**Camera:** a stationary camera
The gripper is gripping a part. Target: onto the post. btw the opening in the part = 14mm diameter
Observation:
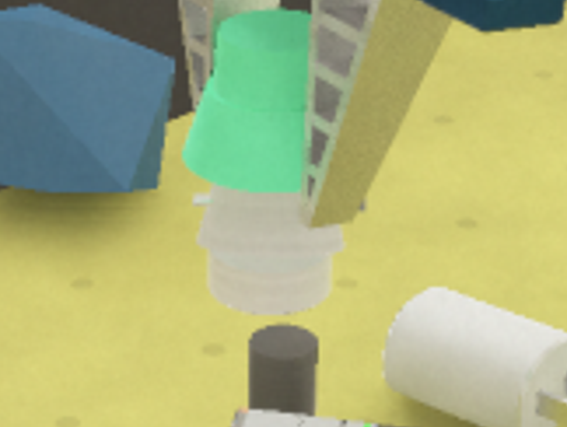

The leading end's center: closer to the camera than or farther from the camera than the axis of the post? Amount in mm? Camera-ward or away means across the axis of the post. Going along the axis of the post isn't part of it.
farther, 4.7 mm

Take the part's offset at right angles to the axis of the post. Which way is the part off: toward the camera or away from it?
Away from the camera, 4.7 mm.

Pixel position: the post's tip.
[283, 341]

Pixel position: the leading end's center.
[269, 286]

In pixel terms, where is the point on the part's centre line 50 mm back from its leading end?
[275, 36]

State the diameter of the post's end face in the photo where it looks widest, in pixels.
69 px

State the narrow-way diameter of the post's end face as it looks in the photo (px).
34 px

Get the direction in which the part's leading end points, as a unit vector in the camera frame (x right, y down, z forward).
[0.03, 0.85, 0.52]

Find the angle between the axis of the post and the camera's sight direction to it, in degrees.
60°

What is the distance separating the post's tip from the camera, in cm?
40.1 cm

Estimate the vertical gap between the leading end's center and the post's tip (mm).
9.0 mm

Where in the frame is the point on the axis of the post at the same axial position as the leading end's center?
[284, 298]

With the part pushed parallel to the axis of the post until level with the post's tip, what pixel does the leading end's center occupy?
[268, 328]
